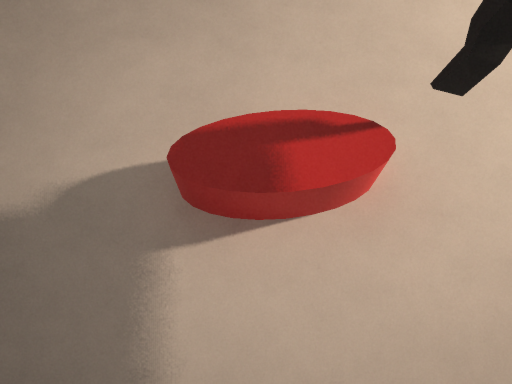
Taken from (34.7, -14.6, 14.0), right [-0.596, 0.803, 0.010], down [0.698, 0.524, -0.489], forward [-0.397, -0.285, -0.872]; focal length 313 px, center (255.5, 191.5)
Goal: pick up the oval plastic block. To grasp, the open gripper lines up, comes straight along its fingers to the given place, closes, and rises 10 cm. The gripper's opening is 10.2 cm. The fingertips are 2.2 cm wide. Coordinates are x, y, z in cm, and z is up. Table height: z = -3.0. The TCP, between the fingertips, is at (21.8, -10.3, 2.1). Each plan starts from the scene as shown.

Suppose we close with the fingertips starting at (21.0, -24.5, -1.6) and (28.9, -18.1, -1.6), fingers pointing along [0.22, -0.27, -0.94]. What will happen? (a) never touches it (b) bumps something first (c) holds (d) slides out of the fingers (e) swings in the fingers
c

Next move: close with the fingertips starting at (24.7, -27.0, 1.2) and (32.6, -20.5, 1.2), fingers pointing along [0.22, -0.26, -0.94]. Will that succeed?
No.

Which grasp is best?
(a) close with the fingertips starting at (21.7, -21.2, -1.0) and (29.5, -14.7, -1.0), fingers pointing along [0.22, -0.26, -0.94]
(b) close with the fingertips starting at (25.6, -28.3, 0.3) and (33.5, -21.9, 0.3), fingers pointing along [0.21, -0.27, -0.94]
(a)

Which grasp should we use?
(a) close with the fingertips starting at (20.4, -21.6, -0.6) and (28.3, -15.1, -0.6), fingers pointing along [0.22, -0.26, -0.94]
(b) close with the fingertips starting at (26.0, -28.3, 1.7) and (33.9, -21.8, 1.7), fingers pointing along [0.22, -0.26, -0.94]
(a)

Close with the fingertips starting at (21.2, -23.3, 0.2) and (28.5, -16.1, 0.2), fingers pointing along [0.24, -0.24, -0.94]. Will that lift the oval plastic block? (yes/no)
yes

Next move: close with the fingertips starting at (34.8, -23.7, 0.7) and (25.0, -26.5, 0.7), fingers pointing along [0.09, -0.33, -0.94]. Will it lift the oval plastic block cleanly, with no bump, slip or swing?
No

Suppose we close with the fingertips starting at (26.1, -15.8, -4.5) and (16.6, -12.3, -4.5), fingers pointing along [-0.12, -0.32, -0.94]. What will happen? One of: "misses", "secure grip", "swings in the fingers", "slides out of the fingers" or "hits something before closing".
hits something before closing

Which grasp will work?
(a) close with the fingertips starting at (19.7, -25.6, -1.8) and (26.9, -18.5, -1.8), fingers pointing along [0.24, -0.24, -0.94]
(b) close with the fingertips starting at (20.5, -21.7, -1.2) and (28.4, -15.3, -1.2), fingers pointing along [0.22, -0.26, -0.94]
(b)

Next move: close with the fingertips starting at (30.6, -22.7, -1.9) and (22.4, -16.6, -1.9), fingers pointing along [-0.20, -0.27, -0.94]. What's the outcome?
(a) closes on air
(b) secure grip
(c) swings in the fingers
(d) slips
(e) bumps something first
e
